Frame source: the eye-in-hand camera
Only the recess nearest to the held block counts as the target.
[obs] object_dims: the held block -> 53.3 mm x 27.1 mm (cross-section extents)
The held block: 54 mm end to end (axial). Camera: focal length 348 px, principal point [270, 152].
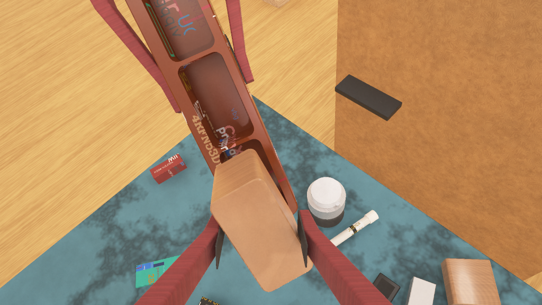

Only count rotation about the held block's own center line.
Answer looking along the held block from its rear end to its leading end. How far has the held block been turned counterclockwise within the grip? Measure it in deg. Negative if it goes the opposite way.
29

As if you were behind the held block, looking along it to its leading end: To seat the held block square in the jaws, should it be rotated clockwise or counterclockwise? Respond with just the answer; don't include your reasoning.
clockwise
